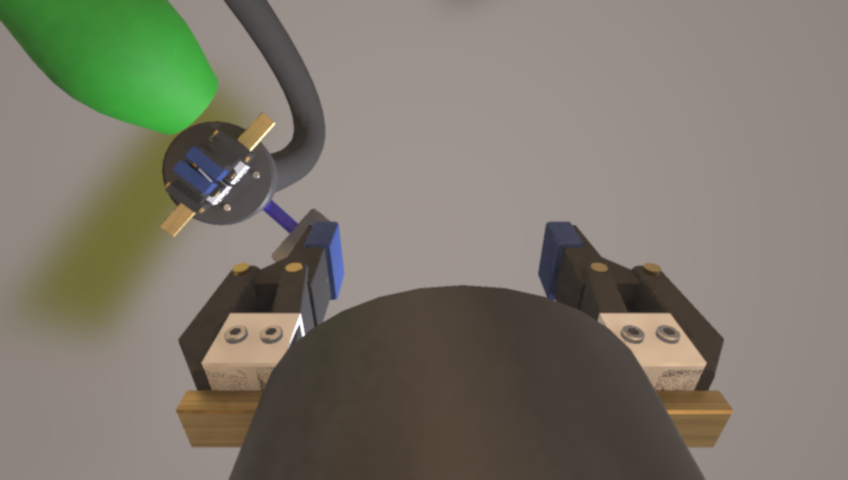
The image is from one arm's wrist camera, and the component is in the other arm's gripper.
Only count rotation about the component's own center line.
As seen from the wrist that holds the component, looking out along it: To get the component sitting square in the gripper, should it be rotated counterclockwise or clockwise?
Clockwise

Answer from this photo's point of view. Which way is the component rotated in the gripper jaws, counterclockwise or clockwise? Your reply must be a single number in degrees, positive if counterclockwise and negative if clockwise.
-9.6
